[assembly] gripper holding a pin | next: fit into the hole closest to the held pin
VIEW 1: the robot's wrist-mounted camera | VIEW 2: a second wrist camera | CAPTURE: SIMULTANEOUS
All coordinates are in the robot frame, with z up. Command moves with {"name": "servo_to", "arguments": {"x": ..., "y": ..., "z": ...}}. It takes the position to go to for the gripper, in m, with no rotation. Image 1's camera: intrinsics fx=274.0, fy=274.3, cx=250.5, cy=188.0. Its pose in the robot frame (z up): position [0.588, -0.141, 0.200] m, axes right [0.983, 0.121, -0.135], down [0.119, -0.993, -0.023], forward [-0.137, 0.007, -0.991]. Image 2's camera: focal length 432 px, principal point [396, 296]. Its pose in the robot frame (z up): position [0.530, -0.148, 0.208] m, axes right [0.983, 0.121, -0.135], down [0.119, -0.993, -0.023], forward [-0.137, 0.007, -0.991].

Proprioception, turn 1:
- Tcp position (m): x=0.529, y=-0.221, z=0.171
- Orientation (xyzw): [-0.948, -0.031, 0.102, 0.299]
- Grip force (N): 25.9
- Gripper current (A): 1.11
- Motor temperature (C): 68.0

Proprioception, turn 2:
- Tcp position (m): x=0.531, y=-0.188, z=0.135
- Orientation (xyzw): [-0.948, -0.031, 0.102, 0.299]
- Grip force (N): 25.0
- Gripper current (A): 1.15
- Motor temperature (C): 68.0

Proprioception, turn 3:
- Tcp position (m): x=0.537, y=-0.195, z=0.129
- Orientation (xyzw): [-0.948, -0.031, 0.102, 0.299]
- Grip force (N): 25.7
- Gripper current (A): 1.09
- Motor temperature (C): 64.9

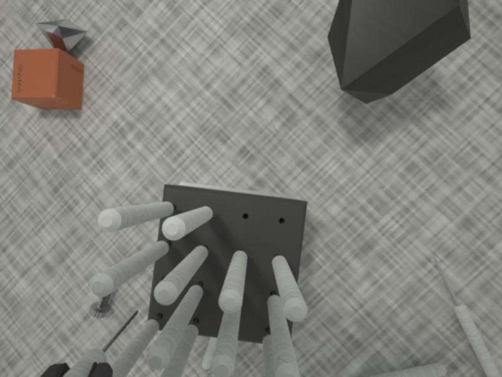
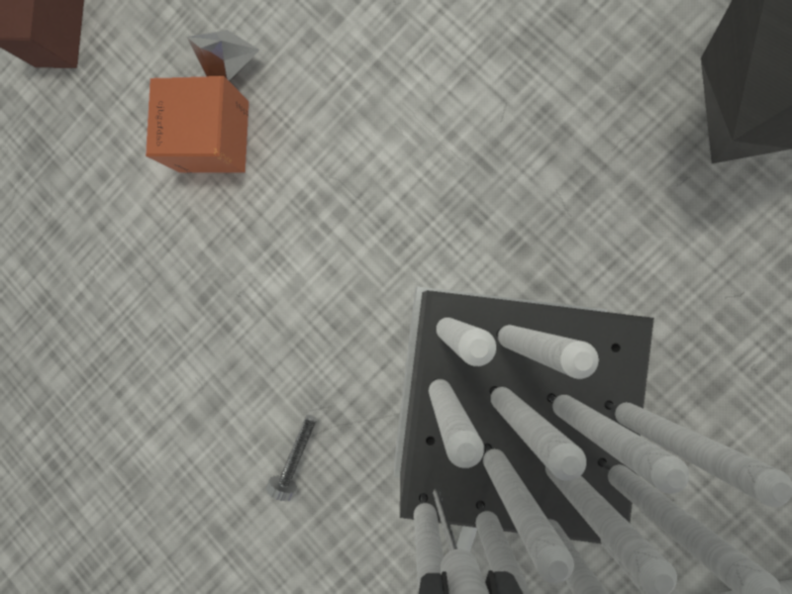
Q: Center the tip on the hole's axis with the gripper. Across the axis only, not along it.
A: {"name": "servo_to", "arguments": {"x": 0.537, "y": -0.192, "z": 0.129}}
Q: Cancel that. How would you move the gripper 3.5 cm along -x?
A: {"name": "servo_to", "arguments": {"x": 0.502, "y": -0.195, "z": 0.129}}
